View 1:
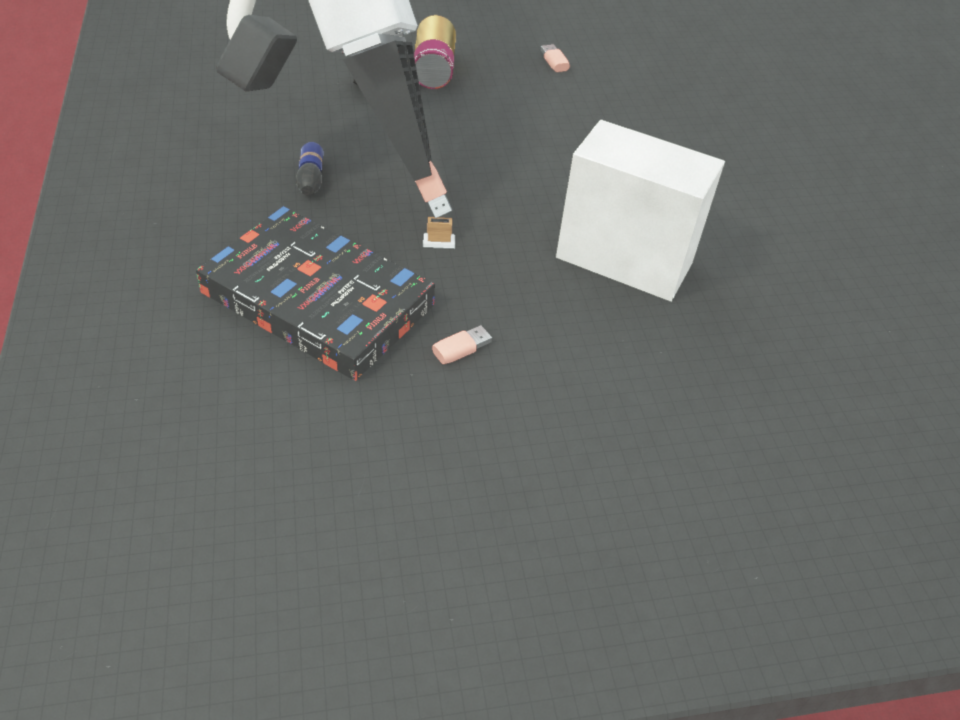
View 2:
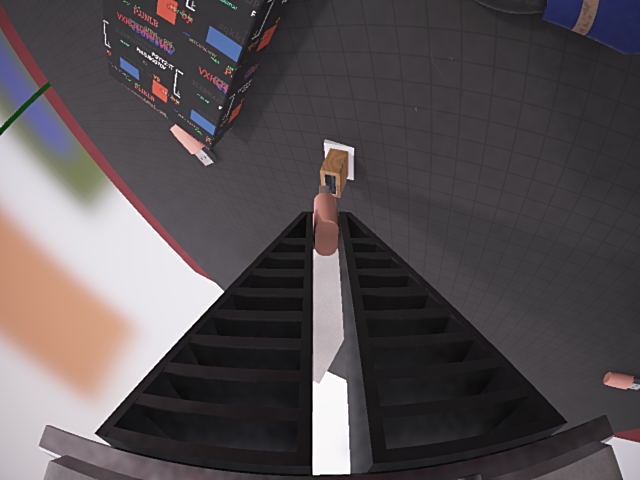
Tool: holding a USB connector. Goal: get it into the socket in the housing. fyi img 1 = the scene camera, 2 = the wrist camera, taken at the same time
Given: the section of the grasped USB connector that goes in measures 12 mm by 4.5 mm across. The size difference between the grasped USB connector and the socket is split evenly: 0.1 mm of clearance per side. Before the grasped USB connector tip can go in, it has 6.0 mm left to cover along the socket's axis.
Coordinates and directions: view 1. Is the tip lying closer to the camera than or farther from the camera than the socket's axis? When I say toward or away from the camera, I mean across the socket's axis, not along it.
closer
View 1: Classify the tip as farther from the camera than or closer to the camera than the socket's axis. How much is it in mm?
closer, 1.3 mm
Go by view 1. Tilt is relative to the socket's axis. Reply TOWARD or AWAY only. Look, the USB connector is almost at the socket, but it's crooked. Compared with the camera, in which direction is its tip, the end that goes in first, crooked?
TOWARD
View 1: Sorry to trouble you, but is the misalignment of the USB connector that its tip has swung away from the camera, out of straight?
No
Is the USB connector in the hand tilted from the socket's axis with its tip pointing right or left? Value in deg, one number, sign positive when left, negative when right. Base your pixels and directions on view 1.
-28
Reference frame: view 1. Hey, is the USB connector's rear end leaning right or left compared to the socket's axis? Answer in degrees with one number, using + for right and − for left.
-28
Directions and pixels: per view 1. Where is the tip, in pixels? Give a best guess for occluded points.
(444, 213)
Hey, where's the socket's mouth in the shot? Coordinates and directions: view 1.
(439, 220)
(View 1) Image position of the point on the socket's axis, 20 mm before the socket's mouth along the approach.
(440, 193)
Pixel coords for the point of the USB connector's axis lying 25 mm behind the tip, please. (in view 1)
(427, 179)
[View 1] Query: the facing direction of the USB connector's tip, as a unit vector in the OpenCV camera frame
[0.42, 0.86, 0.28]
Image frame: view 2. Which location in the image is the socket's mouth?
(330, 184)
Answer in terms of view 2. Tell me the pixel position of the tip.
(323, 198)
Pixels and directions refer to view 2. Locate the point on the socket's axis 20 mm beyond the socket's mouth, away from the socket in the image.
(315, 221)
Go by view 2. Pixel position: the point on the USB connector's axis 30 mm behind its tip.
(326, 232)
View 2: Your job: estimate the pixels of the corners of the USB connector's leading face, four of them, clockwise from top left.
(319, 184), (329, 185), (328, 210), (318, 210)
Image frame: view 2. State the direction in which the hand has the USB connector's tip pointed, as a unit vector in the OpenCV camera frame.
[0.00, -0.51, 0.86]
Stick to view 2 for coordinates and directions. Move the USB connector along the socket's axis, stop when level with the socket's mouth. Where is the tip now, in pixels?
(327, 187)
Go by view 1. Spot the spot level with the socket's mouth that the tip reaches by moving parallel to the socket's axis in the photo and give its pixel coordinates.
(443, 221)
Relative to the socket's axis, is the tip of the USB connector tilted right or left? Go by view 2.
left
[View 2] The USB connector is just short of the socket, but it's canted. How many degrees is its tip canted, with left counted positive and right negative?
+10°
